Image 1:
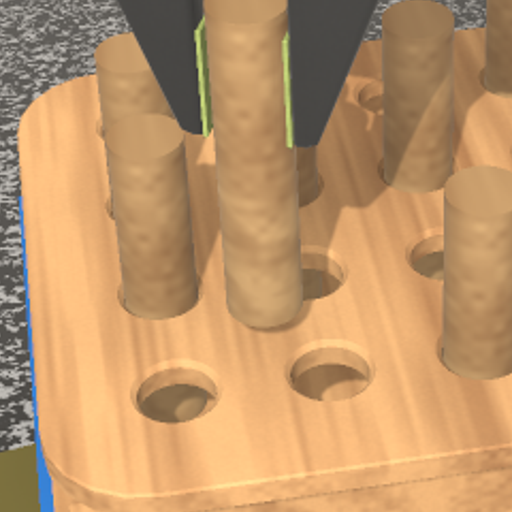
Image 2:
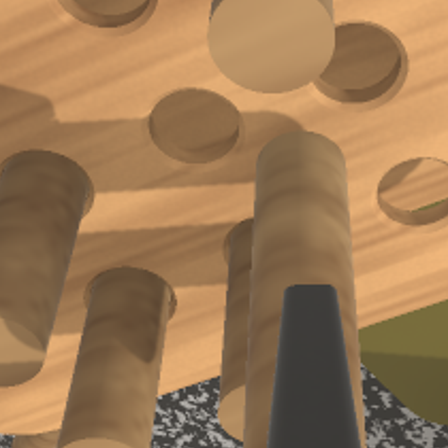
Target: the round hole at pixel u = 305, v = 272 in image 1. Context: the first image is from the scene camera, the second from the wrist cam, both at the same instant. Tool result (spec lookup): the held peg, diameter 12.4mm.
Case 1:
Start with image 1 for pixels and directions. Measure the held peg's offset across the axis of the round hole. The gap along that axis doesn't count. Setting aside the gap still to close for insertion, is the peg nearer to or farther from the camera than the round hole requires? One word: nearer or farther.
nearer
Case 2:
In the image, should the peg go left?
No
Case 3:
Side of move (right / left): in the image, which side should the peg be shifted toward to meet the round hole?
Right
